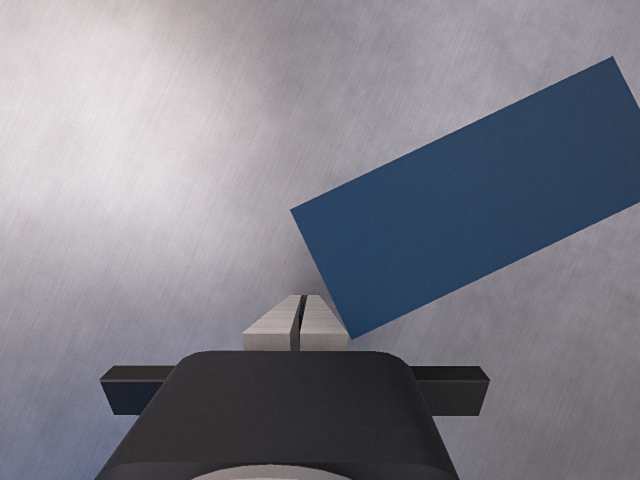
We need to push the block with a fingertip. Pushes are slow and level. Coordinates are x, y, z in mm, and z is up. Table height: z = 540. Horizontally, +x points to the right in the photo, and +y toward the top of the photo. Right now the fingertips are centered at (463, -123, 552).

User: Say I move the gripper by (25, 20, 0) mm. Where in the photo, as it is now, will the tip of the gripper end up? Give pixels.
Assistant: (353, 269)

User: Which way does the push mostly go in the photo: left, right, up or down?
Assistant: right

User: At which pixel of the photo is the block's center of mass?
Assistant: (436, 210)

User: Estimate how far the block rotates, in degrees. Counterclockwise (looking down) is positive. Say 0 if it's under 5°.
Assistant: 0
